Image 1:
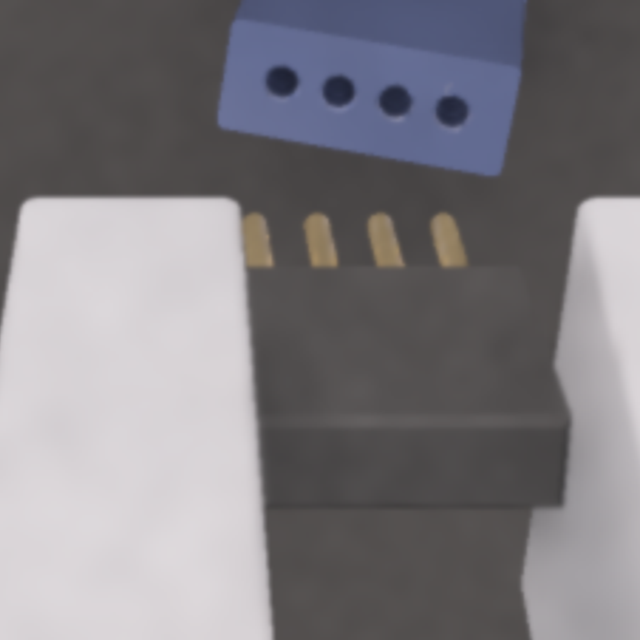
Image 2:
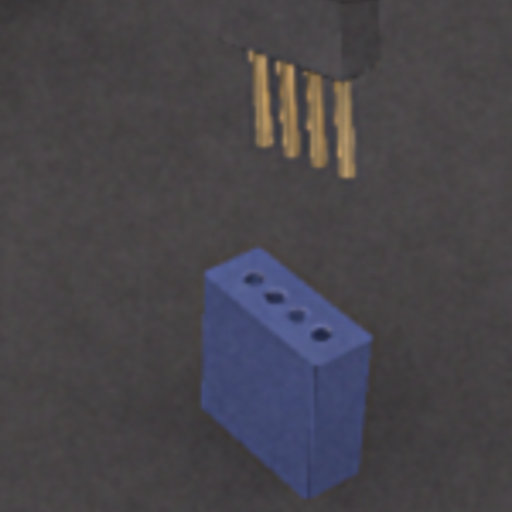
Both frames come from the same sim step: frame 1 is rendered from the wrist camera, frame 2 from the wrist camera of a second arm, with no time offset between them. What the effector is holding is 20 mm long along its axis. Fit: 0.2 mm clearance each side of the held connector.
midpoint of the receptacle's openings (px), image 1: (366, 97)
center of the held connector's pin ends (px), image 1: (348, 225)
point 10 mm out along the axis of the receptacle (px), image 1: (348, 178)
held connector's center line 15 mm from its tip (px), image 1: (387, 395)
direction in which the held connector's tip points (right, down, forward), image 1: [0.00, -0.43, 0.90]
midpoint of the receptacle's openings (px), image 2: (286, 305)
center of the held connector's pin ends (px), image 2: (305, 158)
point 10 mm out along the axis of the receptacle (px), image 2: (293, 190)
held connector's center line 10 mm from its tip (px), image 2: (296, 20)
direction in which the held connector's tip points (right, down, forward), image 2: [0.09, 0.82, 0.56]
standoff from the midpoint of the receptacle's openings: 11.9 mm
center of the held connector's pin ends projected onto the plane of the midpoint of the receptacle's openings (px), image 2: (296, 296)
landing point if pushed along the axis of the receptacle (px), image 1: (370, 125)
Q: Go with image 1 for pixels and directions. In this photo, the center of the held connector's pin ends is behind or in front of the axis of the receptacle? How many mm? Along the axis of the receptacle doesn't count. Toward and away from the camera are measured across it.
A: behind, 1.2 mm
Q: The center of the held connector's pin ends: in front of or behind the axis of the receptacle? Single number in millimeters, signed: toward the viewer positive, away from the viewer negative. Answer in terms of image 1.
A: -1.2
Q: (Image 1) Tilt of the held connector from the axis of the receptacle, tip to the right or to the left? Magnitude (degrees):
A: left, 10°
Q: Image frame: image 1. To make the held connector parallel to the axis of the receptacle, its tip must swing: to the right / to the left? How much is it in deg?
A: right, 10°
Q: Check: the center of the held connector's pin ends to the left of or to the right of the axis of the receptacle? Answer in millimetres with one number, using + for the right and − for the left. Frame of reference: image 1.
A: 0.4
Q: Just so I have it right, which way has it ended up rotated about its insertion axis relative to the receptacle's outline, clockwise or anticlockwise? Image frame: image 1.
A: Anticlockwise
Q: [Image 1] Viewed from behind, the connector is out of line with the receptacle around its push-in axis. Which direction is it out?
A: Counterclockwise
